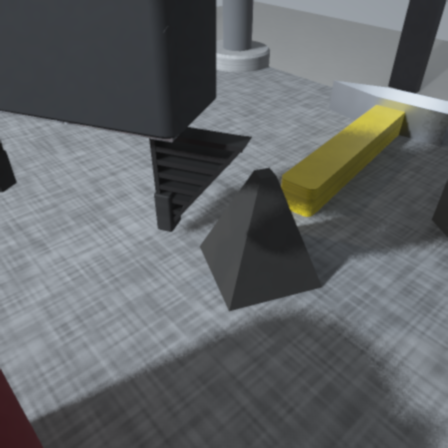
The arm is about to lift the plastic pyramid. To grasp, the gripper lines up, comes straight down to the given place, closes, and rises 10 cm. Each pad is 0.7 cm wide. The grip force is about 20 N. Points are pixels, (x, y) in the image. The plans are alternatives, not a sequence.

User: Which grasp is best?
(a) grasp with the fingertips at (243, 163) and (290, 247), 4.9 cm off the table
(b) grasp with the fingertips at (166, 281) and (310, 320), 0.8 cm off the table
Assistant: (a)

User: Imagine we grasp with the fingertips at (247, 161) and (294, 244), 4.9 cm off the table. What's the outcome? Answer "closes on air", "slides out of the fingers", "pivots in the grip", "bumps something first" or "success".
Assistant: success

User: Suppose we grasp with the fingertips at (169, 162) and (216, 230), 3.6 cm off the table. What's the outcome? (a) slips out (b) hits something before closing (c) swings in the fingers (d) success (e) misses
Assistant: e

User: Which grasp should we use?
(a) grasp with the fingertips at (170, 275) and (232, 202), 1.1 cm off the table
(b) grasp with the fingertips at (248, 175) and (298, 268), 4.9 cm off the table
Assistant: (b)

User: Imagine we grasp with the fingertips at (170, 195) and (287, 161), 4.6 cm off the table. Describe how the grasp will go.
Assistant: The fingers miss it, and close on air.

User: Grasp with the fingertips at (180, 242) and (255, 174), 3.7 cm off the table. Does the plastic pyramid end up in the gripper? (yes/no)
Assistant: no

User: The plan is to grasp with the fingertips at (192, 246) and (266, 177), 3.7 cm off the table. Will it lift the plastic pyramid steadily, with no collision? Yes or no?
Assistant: No
